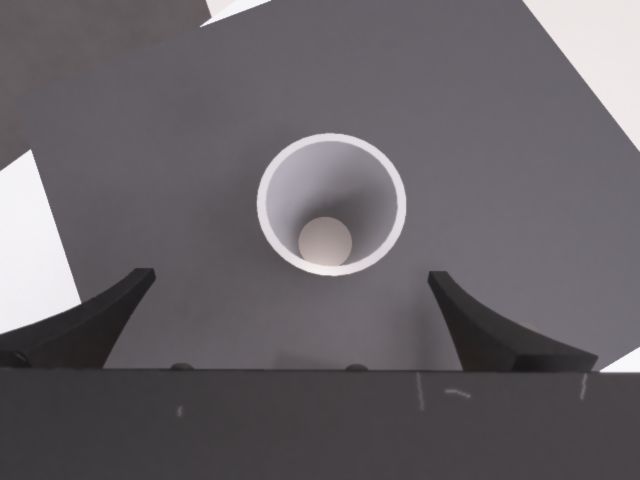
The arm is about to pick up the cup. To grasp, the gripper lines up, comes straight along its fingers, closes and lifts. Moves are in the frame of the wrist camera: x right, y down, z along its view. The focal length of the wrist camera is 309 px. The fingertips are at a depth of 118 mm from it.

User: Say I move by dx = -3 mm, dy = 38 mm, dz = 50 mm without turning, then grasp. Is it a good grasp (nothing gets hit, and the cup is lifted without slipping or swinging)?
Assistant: No
